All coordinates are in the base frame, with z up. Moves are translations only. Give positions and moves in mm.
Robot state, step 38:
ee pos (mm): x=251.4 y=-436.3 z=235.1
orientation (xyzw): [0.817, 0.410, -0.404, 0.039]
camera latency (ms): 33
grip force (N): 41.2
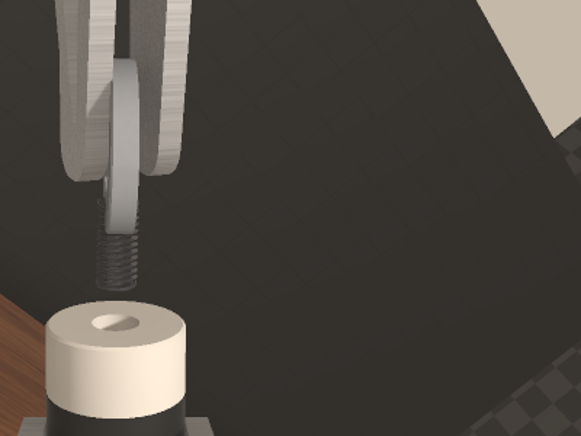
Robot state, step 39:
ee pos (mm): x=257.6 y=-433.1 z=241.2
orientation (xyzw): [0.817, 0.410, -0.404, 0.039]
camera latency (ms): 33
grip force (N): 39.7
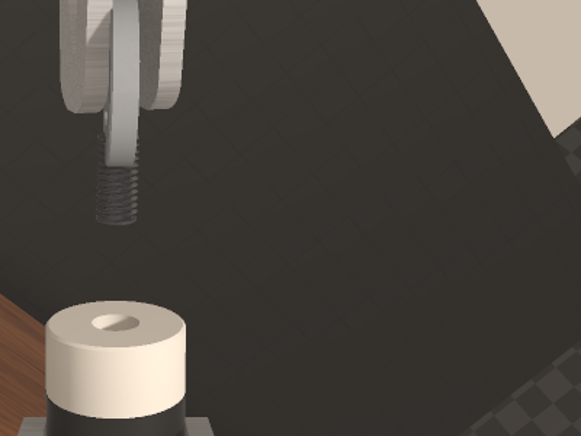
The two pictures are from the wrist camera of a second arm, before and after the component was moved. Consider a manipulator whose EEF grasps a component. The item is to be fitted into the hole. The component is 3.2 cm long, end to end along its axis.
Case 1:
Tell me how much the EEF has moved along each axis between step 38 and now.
x=6.2 y=3.2 z=6.1
